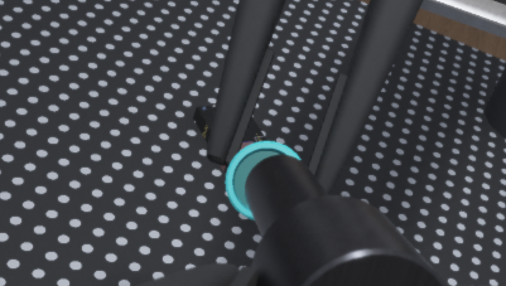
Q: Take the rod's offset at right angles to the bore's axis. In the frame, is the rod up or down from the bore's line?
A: It's down from the line in the frame.
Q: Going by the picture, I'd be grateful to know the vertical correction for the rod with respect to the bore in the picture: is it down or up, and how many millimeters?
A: Up, 1.4 mm
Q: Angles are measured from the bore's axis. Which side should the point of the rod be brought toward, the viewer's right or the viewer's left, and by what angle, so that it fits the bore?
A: The viewer's right, 8°
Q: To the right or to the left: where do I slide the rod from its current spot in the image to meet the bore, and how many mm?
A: To the left, 2.4 mm
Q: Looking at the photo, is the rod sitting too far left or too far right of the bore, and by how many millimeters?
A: Too far right, 2.4 mm
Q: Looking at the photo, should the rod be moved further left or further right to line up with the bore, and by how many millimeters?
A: Further left, 2.4 mm
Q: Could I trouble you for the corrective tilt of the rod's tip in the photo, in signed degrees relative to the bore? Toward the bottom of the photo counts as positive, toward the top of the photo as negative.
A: +15°
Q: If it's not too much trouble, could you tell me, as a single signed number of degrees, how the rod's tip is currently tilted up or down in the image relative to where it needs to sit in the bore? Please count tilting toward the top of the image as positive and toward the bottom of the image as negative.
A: +15°
